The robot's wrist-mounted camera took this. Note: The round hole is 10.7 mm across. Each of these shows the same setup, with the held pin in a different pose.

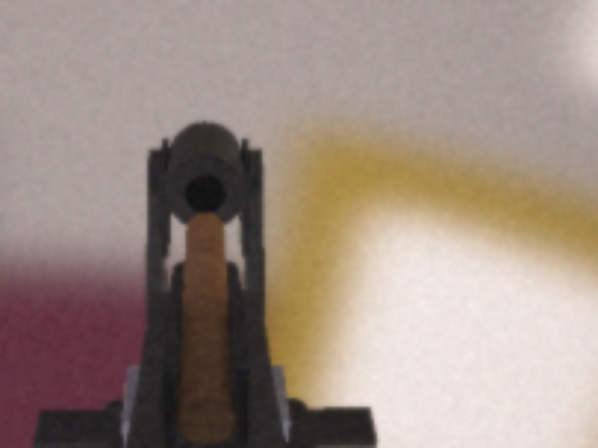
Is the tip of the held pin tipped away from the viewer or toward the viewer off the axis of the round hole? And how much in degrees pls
0°
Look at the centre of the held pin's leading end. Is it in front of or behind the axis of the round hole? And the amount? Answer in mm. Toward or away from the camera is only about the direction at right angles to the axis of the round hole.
0.0 mm
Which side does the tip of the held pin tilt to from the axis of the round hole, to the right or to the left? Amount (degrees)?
0°
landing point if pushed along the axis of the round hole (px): (205, 194)

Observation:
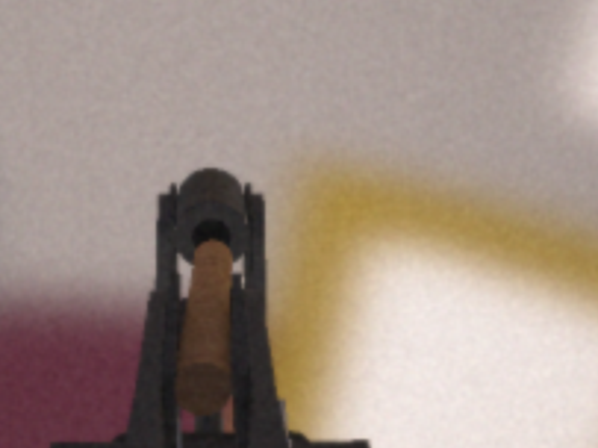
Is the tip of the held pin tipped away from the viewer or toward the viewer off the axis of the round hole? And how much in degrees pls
9° away
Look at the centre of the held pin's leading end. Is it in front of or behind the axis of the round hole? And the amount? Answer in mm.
8.6 mm in front
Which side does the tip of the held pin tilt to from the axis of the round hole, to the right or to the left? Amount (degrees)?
2° right
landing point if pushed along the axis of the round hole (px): (211, 208)

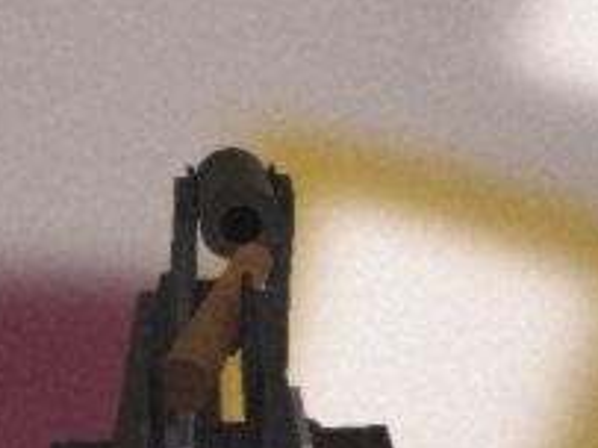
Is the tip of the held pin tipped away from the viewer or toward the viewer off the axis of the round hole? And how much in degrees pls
16° away
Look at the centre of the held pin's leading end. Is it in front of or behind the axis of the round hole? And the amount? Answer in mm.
2.4 mm behind
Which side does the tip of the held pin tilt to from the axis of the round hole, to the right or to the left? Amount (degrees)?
14° right
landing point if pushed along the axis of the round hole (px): (246, 233)

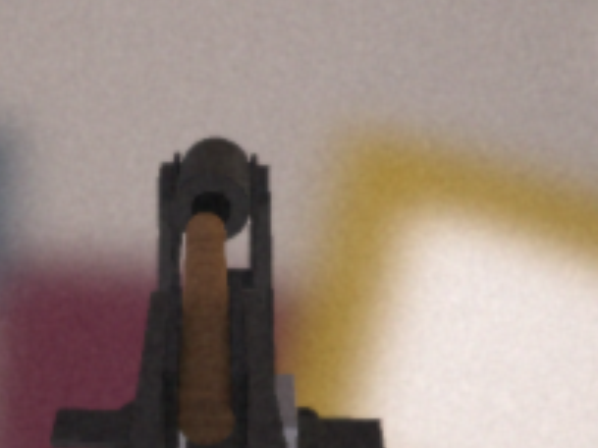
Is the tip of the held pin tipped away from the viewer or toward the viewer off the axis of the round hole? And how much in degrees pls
0°
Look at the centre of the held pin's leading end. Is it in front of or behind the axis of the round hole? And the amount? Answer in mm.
6.6 mm in front
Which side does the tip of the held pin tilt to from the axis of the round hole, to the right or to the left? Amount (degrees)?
3° left
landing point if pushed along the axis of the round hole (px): (211, 186)

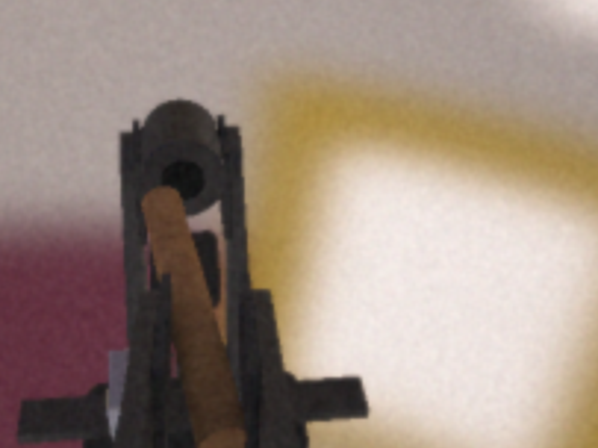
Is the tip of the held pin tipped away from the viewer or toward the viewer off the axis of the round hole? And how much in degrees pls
9° toward
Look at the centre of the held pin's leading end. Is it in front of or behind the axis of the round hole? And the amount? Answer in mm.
0.3 mm in front
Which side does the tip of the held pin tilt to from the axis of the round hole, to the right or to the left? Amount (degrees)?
8° left
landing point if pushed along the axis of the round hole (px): (161, 180)

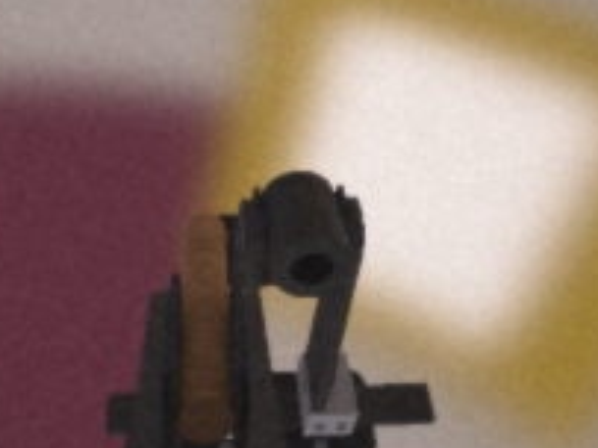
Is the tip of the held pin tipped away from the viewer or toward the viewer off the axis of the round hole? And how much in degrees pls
14° away
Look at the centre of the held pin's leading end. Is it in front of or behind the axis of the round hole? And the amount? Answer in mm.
18.4 mm in front
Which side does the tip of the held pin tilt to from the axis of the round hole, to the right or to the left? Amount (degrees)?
0°
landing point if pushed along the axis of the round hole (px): (205, 226)

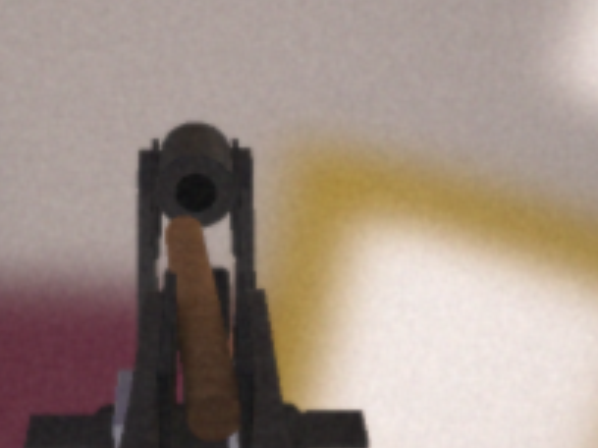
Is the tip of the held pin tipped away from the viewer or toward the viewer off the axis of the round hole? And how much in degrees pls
0°
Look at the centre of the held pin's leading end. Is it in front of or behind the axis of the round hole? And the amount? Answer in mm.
1.2 mm behind
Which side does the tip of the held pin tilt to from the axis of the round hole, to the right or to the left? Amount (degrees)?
5° left
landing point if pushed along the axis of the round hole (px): (184, 197)

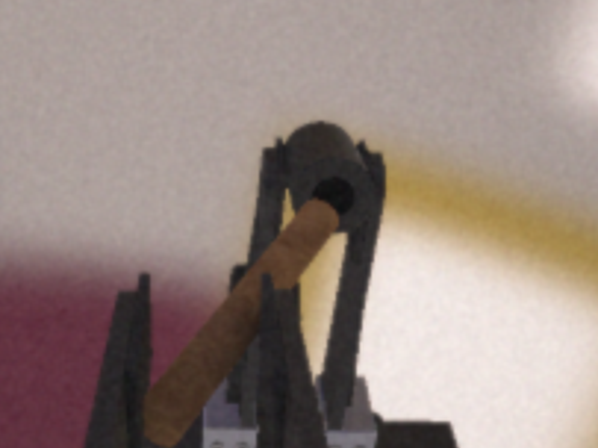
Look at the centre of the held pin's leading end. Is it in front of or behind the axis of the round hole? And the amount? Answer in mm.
5.1 mm in front
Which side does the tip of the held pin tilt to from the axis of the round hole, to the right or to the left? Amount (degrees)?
33° right
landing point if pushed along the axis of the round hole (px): (310, 185)
